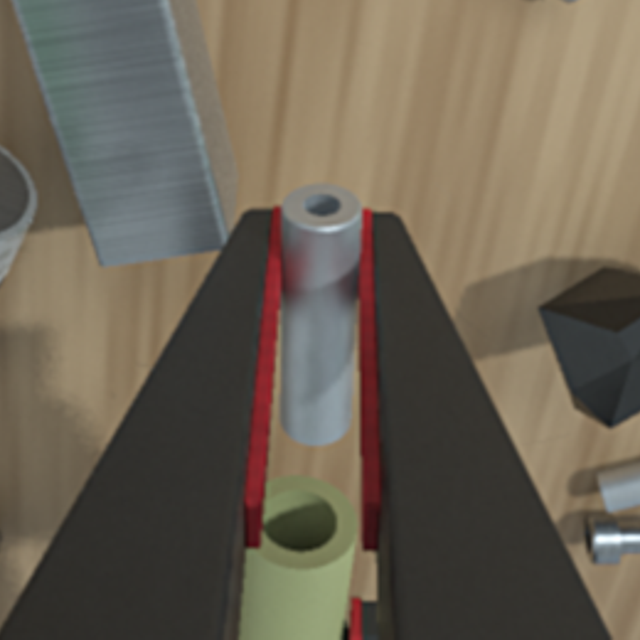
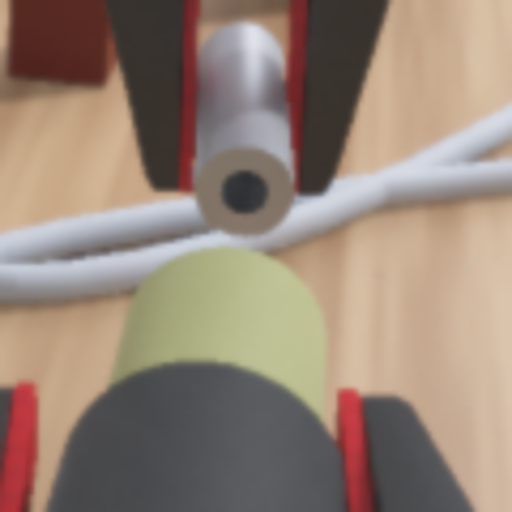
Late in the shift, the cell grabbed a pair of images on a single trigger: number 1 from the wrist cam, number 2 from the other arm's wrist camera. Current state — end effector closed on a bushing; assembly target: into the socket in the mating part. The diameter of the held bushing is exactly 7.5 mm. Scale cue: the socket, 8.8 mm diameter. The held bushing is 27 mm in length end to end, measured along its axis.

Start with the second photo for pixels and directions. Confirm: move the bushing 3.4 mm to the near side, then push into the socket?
No. That move goes the wrong way. Swing the bushing's back end 4 degrees right and 3 degrees to the far side, pivoting on its tip. Move the bushing 3.4 mm to the far side. Then slide it straight in.
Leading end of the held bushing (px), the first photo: (315, 417)
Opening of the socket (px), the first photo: (299, 520)
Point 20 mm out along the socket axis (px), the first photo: (315, 381)
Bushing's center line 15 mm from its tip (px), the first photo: (319, 305)
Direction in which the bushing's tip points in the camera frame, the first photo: [-0.04, 0.89, 0.46]
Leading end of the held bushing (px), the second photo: (244, 192)
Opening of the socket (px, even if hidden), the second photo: (224, 340)
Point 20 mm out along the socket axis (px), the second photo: (241, 225)
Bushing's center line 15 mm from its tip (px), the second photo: (242, 115)
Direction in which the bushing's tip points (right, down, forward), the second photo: [-0.01, 0.35, -0.94]
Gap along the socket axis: 18.2 mm
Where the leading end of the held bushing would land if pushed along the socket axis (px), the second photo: (229, 293)
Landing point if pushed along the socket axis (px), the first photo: (299, 544)
